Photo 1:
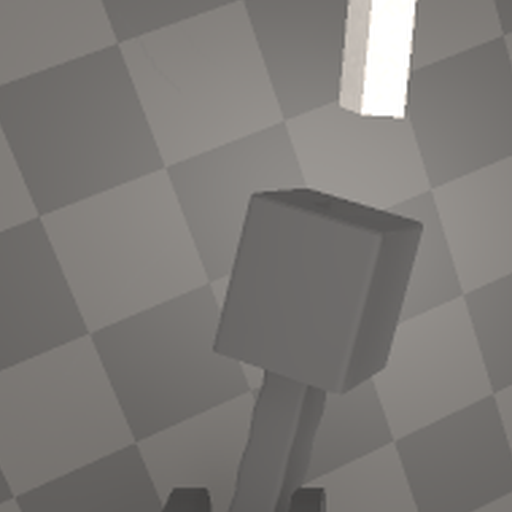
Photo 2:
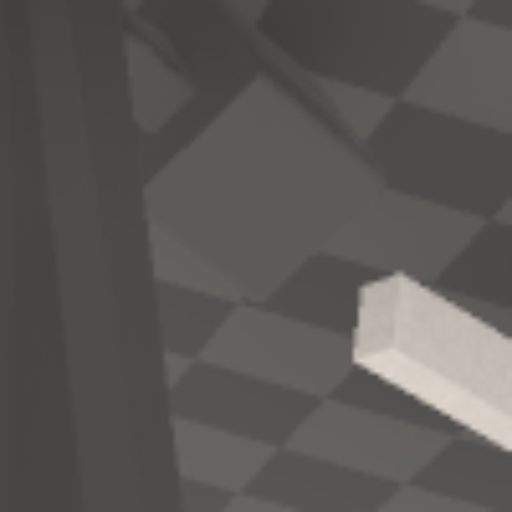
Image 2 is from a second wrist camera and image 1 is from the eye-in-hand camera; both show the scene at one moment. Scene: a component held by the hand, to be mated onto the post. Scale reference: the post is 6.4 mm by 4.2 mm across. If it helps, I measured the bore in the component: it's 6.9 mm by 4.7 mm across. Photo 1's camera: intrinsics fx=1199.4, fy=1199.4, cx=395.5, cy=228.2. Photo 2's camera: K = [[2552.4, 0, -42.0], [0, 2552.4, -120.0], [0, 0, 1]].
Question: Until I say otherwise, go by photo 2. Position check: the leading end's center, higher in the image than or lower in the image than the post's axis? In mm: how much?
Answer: Higher, 5 mm

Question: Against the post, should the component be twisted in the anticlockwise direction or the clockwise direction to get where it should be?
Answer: clockwise

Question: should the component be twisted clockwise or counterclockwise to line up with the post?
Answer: clockwise

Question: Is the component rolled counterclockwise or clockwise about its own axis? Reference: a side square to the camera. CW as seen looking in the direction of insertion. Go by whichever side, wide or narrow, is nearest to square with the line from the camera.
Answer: Clockwise

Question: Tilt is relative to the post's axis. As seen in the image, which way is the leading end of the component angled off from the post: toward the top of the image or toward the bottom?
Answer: bottom

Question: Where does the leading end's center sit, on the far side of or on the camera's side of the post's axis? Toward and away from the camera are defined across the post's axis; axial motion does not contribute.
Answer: Far side

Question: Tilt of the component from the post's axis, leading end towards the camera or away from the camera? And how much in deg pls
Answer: Away, 7°

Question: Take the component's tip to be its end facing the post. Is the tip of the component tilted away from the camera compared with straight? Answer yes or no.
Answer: yes
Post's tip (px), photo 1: (370, 111)
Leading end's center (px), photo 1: (341, 208)
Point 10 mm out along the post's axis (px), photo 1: (360, 215)
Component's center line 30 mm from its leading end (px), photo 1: (269, 484)
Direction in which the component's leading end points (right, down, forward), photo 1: [0.26, -0.96, -0.13]
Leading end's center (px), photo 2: (284, 186)
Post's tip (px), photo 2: (376, 316)
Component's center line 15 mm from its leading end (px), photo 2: (162, 88)
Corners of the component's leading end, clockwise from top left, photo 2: (183, 190), (307, 69), (393, 181), (259, 310)
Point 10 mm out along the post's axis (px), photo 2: (282, 261)
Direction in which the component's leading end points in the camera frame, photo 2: [0.67, 0.55, 0.51]
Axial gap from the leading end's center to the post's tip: 11 mm
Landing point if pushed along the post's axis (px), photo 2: (382, 245)
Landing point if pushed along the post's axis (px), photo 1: (351, 103)
